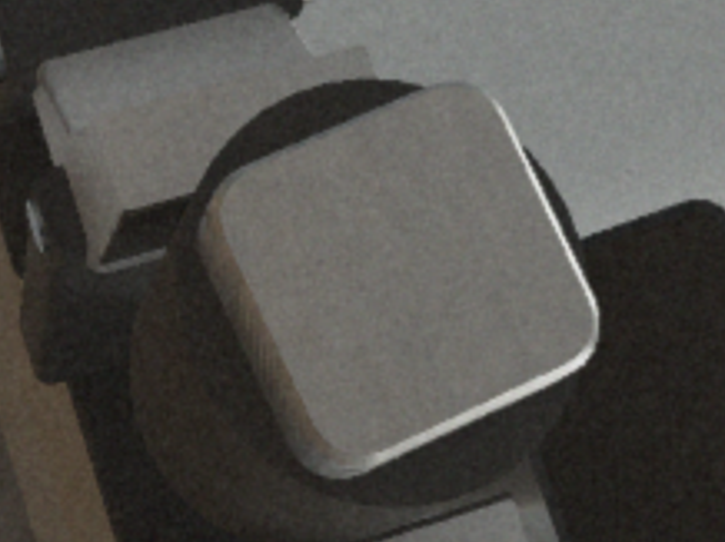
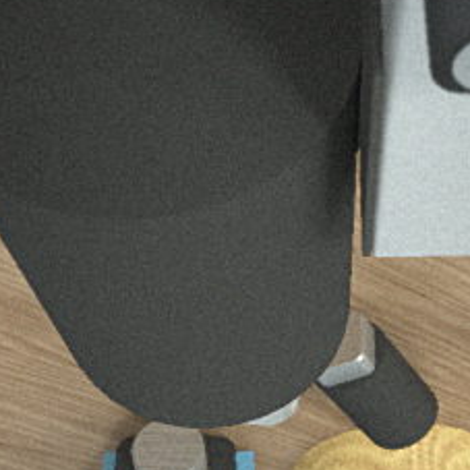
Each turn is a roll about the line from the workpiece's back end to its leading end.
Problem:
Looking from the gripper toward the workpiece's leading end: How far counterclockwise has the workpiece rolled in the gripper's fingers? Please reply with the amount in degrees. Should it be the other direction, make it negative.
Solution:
-7.6
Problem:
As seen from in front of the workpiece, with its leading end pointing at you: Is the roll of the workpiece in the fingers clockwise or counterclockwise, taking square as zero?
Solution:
counterclockwise
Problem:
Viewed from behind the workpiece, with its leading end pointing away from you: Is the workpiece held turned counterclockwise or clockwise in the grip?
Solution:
clockwise
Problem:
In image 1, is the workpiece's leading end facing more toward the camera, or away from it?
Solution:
toward
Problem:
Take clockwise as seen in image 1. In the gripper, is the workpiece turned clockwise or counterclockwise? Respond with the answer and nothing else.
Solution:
counterclockwise
